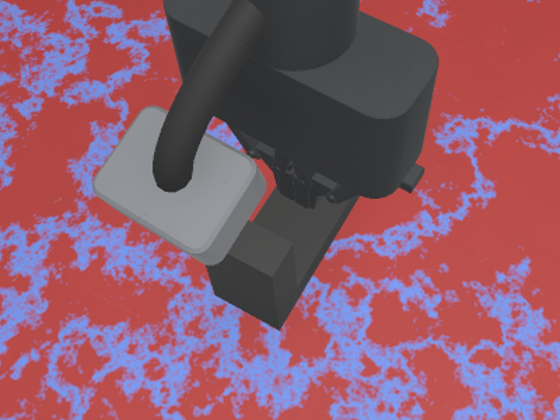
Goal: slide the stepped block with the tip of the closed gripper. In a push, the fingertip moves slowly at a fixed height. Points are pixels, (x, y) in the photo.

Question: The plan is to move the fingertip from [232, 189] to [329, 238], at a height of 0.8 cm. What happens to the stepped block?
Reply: It slides, and turns clockwise by about 60° (seen from above).
